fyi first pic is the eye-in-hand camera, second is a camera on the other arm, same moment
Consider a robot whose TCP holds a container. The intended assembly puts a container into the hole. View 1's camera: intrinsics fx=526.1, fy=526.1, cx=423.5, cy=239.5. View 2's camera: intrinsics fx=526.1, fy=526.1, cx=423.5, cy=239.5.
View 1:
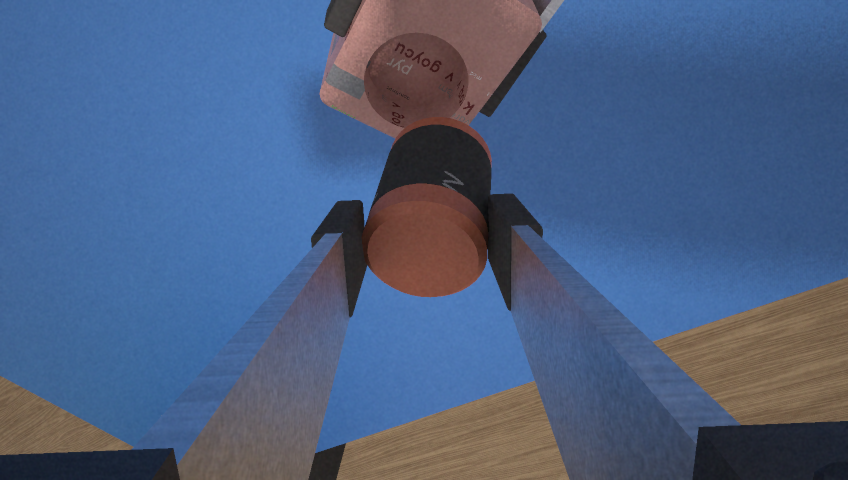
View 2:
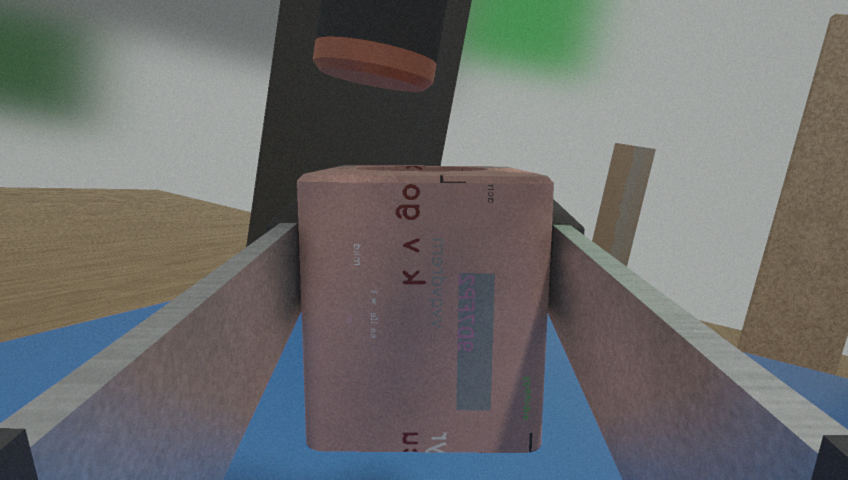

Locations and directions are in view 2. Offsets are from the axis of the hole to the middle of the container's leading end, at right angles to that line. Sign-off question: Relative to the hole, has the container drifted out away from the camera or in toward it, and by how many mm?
Out away from the camera, 8.5 mm

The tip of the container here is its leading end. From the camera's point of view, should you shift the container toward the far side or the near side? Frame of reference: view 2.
The near side

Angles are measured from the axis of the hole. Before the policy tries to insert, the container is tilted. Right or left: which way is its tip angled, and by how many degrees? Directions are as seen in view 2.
Left, 9.6 degrees

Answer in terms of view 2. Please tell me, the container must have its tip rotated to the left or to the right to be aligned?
To the right.

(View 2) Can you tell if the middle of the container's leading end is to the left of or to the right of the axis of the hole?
left

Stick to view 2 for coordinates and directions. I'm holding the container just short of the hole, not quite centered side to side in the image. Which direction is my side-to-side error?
Leftward.
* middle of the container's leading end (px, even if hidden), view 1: (440, 160)
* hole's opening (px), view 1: (416, 84)
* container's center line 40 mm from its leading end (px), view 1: (424, 247)
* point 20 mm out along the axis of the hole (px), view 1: (417, 119)
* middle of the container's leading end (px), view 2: (372, 80)
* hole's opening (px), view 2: (422, 168)
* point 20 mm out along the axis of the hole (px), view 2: (422, 83)
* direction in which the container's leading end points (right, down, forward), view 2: [-0.17, 0.97, 0.16]
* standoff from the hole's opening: 21.5 mm
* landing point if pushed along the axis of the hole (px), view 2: (373, 166)
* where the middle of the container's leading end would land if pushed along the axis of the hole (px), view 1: (437, 121)

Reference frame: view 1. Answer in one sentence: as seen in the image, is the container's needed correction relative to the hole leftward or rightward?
Its needed correction is leftward.

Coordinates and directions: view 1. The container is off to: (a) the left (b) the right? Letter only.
b
